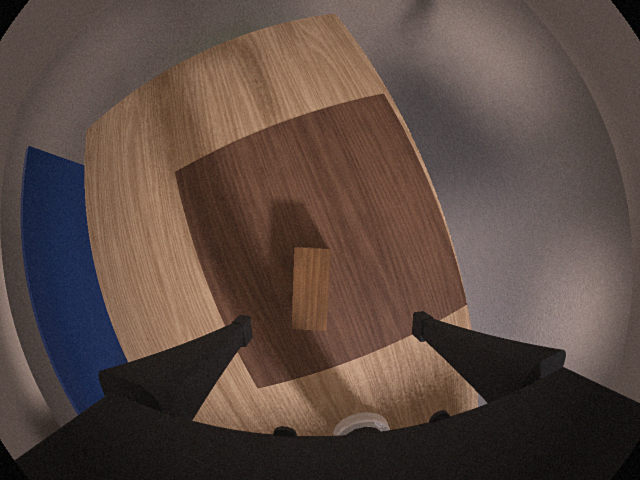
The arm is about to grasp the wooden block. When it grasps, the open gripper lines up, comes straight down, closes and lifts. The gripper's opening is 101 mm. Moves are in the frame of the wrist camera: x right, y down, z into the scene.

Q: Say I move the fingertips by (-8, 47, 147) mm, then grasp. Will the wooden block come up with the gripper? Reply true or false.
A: true
